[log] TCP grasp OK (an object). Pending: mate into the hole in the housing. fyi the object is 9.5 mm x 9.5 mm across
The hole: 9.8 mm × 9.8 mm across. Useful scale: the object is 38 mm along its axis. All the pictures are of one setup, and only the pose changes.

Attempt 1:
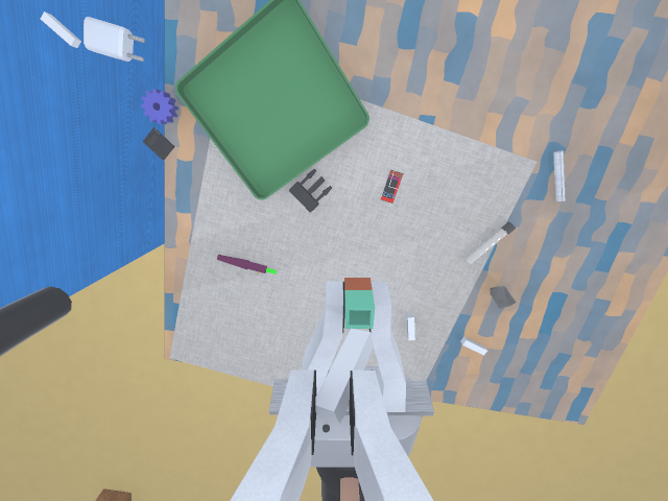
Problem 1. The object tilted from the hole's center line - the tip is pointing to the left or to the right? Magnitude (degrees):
right, 26°
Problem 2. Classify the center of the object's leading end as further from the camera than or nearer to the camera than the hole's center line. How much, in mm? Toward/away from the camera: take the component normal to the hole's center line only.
further, 2.1 mm
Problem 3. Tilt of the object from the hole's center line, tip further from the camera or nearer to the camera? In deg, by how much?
nearer, 5°
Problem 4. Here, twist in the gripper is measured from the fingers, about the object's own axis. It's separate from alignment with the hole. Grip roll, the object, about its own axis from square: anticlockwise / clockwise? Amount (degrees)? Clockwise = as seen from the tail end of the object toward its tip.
anticlockwise, 16°
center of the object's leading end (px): (362, 337)
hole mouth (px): (359, 318)

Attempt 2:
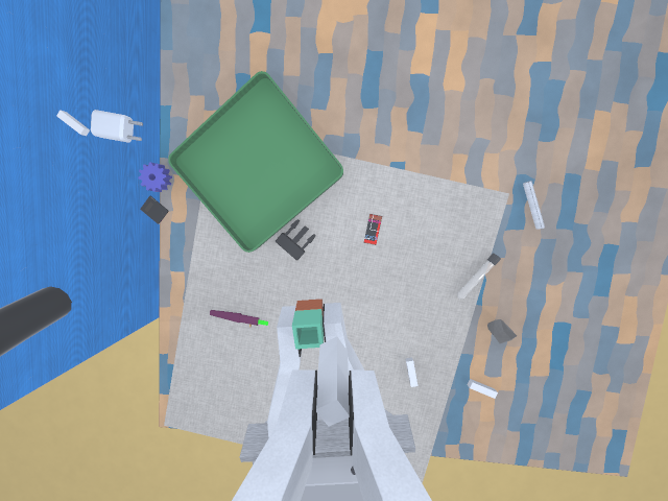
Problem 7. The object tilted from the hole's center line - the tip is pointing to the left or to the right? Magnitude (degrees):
0°
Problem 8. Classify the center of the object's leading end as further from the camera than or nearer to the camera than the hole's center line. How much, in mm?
further, 2.5 mm
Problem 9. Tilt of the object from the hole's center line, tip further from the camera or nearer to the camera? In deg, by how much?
further, 1°
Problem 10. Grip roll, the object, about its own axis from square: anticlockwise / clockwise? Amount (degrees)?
anticlockwise, 31°
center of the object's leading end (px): (333, 347)
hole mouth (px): (307, 336)

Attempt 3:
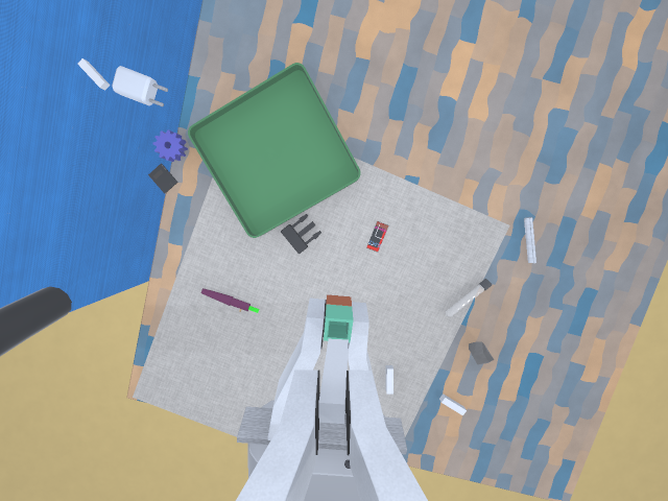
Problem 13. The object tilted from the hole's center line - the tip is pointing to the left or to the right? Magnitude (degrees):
right, 4°
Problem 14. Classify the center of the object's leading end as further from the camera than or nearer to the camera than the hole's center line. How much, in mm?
further, 2.0 mm
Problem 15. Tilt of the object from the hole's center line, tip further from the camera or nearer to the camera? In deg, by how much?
further, 1°
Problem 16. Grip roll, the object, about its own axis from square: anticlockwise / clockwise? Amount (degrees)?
0°
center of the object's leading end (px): (338, 347)
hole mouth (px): (338, 330)

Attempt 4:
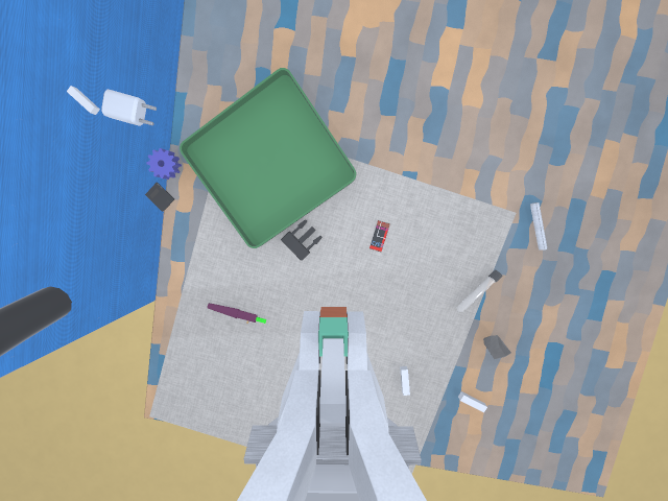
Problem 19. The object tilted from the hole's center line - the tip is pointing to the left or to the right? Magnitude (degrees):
0°
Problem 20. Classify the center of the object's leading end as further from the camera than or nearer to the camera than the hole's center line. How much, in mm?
0.0 mm
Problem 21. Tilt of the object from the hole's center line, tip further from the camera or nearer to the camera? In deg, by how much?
0°
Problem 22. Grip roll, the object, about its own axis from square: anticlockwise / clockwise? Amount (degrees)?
0°
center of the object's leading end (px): (333, 346)
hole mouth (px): (333, 344)
